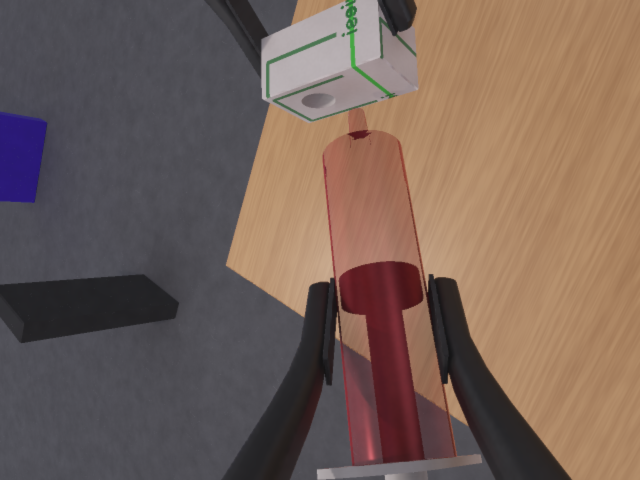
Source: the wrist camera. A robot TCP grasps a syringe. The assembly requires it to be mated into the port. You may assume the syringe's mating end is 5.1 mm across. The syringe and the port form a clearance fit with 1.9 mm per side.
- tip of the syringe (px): [356, 113]
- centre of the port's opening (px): [318, 101]
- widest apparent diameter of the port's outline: 34 px
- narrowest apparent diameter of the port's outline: 15 px
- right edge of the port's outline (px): [335, 100]
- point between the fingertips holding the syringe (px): [381, 288]
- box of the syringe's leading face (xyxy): [348, 107, 364, 118]
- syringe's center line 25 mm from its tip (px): [367, 198]
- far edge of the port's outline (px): [319, 108]
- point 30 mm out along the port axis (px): [321, 212]
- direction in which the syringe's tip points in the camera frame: [-0.08, -0.91, 0.41]
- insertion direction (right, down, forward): [-0.03, -0.99, 0.15]
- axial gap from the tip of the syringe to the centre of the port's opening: 5.4 mm
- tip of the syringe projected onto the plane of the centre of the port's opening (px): [355, 93]
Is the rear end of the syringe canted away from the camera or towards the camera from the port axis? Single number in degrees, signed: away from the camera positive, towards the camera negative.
-15
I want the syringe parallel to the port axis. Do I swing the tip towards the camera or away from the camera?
towards
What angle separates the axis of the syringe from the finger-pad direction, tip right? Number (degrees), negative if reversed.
-5
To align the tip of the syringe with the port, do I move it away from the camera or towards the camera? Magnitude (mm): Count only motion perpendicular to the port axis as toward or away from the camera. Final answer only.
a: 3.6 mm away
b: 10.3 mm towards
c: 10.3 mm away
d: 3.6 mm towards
a
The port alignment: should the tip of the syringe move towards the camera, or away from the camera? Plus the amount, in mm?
away, 3.6 mm
